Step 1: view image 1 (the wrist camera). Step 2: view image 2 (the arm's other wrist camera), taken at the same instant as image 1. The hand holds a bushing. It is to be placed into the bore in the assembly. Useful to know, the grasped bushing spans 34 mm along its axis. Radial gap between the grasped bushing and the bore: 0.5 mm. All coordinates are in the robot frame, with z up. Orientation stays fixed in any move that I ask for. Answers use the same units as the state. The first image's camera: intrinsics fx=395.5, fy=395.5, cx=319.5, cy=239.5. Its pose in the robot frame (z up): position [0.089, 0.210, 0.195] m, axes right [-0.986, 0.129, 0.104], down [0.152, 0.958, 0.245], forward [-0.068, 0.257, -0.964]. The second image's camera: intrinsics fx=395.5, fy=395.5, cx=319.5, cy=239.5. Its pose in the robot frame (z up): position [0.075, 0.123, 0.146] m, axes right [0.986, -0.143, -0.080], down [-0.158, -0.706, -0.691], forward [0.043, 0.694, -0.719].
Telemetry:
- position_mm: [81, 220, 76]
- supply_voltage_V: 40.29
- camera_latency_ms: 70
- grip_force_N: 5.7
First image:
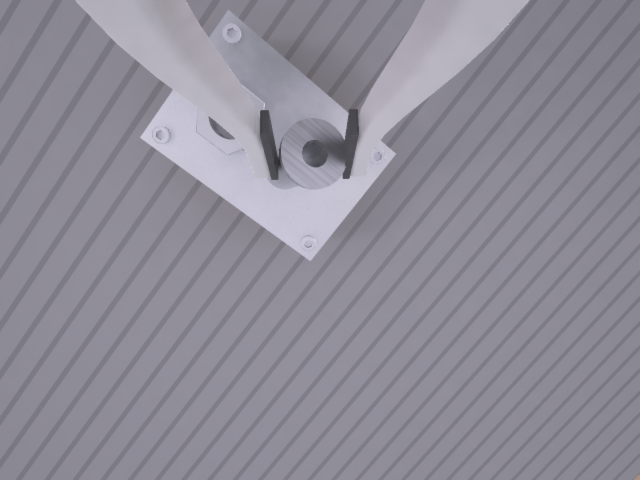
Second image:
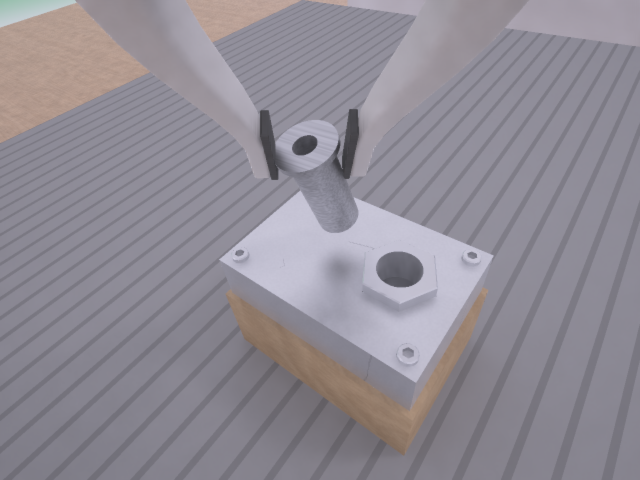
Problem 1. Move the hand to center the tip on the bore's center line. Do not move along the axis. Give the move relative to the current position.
[16, -20, 0]
